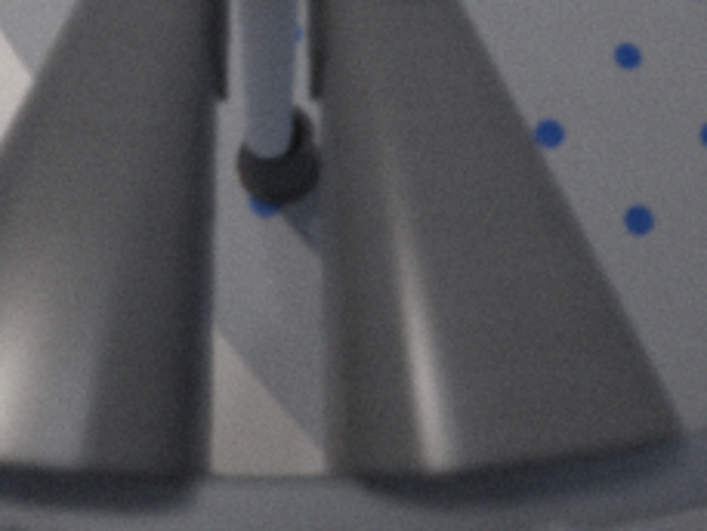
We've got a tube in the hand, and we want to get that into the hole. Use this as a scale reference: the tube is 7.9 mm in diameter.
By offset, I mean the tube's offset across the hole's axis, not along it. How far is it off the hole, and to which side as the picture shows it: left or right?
2.1 mm to the left
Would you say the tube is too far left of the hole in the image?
Yes
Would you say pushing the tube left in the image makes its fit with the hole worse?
Yes
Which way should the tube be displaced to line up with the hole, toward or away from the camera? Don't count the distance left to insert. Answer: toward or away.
away
